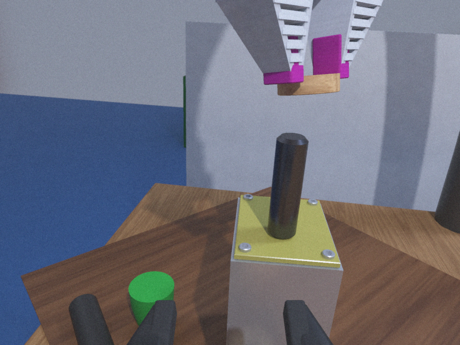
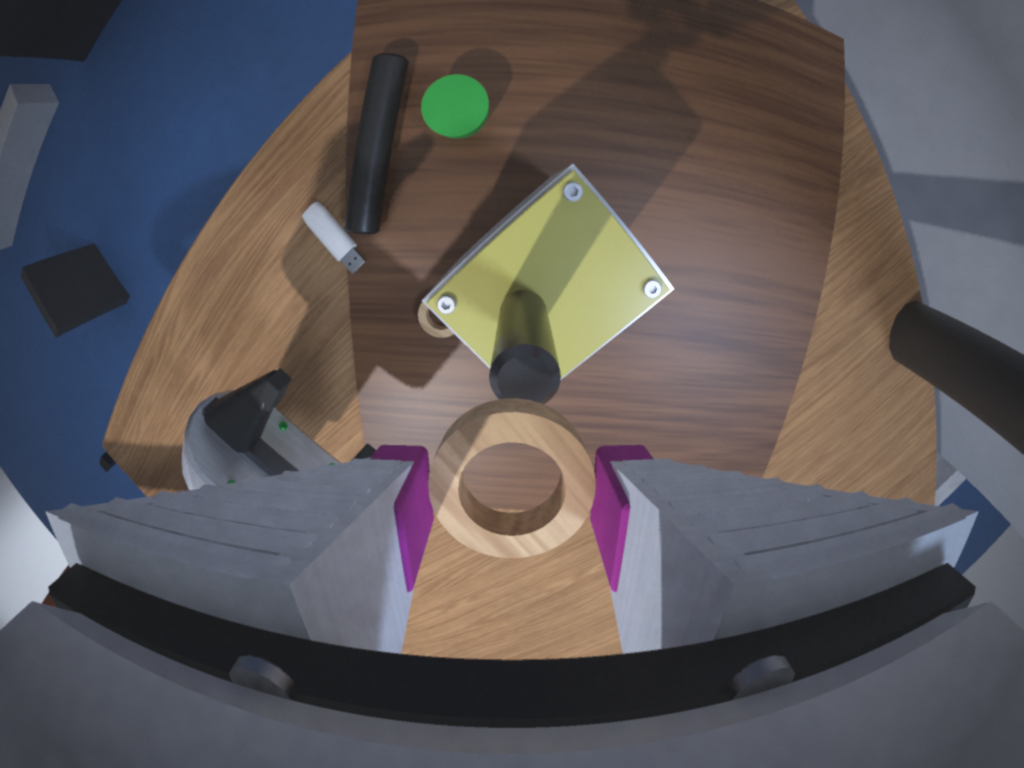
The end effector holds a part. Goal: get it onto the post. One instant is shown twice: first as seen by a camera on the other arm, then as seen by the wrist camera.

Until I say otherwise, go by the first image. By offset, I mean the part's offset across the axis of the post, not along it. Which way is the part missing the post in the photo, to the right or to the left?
It's missing it to the right.
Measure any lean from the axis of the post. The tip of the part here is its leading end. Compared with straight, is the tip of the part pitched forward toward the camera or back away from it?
The tip is pitched forward toward the camera.
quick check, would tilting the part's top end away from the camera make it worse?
yes
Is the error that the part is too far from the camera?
No
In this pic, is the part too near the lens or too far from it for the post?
Too near
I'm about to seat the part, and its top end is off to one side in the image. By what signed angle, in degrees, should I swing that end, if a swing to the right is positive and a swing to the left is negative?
8°
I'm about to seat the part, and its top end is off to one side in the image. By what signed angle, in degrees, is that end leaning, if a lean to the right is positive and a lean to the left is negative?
-8°
